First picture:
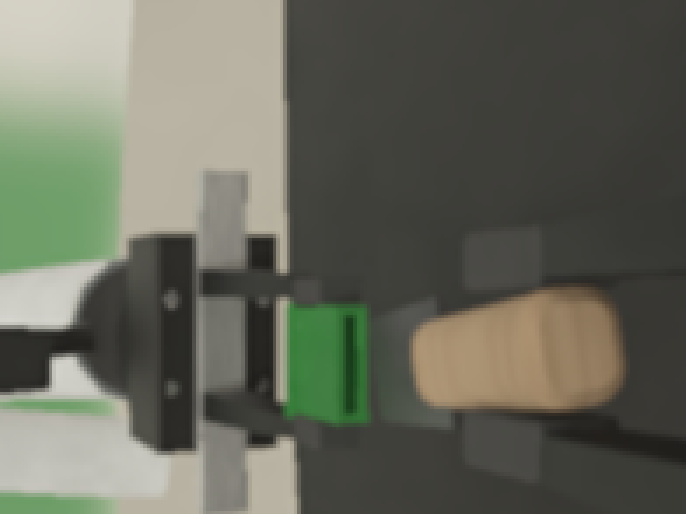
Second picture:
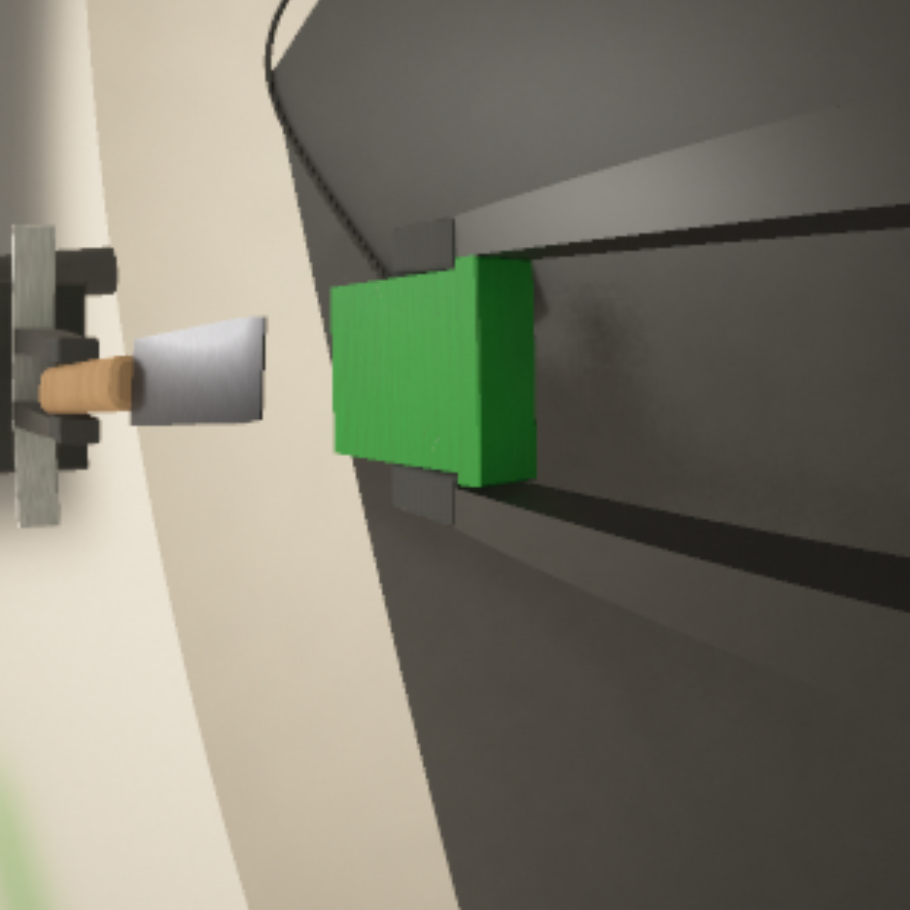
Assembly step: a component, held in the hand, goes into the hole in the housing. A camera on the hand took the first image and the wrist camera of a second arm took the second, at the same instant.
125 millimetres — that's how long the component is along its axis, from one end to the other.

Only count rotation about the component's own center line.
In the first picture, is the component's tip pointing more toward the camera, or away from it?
Away
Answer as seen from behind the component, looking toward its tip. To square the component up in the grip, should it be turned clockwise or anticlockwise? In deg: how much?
7 degrees clockwise
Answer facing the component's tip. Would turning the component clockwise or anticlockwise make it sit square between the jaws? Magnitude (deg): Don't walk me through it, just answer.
7 degrees anticlockwise
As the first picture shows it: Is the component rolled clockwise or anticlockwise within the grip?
Anticlockwise
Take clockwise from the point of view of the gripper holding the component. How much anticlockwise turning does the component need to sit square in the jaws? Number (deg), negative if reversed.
-7
